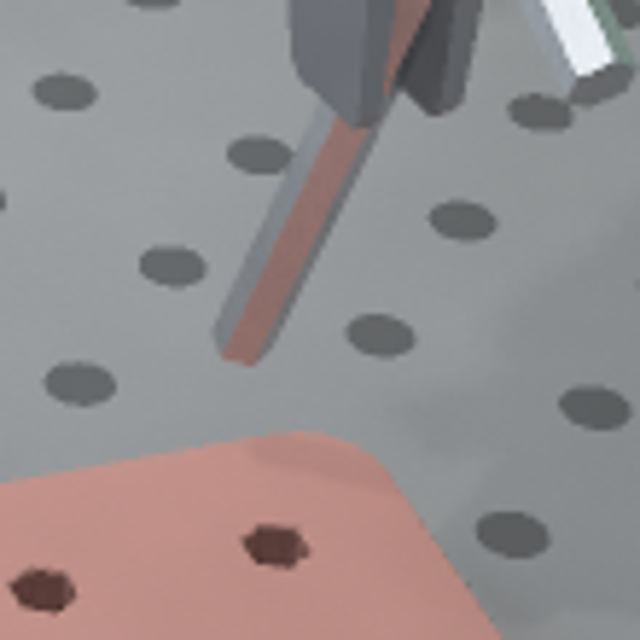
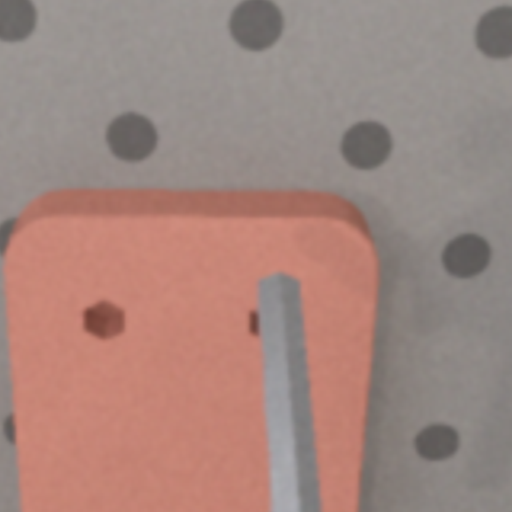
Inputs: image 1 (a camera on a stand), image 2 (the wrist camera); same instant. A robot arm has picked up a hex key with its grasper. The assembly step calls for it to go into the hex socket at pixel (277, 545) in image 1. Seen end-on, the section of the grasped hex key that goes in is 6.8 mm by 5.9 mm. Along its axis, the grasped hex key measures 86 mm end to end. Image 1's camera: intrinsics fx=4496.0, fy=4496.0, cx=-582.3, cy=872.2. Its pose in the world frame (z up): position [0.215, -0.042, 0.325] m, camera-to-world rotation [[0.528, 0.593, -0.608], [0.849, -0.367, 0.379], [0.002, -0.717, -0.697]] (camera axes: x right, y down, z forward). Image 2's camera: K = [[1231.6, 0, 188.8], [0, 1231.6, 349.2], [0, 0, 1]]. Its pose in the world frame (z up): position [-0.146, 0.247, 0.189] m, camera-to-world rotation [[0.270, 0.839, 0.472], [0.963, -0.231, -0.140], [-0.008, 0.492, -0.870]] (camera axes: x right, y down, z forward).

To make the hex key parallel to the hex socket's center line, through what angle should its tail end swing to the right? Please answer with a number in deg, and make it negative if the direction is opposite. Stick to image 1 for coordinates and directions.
-10
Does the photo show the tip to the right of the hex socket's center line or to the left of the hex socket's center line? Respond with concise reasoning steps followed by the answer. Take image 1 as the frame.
Tip at (240, 343), hex socket at (277, 545)
Gap along the axis ≈ 16.3 mm
Pushed straight in, it lands at (221, 461)
Its miss has a component of 69.3 px to the left
Scale that way ≈ 9.33 px/mm
Offset = 69.3 / 9.33 = 7.4 mm
So: Left
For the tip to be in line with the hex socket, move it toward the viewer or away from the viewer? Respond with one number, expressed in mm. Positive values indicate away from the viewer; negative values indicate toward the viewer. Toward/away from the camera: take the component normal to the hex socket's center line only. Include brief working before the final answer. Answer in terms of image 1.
Image 1: tip at (240, 343), hex socket at (277, 545)
Image 2: tip at (278, 286), hex socket at (269, 323)
Let g be the gap along the axis, d the offset away from image 1's camera, and s the offset to the right in image 1
s ≈ -7.4 mm
In image 1 it looks 20.7 mm out along the axis: 0.78 g + 0.63 d + 0.01 s = 20.7
In image 2 it looks -5.2 mm out along the axis: 0.48 g - 0.7 d + 0.53 s = -5.2
Solving: g = 16.2 mm, d = 12.9 mm
So: -12.9
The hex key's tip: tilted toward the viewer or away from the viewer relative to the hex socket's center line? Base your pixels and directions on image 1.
Away
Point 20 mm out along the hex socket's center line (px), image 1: (303, 398)
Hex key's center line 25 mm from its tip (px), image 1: (306, 205)
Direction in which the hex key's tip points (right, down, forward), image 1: [-0.11, 0.46, 0.88]
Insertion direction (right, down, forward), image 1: [0.00, 0.72, 0.70]
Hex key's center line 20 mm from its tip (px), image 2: (286, 393)
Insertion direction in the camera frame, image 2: [0.01, -0.49, 0.87]
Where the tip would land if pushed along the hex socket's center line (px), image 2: (272, 239)
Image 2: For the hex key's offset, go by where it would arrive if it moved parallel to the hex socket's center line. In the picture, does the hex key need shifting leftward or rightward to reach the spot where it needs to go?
It needs shifting leftward.
